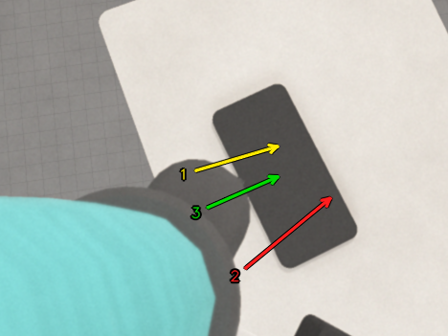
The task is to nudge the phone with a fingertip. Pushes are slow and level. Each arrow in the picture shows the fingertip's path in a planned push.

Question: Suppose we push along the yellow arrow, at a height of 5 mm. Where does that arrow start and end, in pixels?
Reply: From [195, 170] to [277, 146]

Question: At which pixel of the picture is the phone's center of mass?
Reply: [283, 173]

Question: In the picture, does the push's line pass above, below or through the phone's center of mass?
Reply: Above it

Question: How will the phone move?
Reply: It slides, and turns clockwise by about 30° (seen from above).
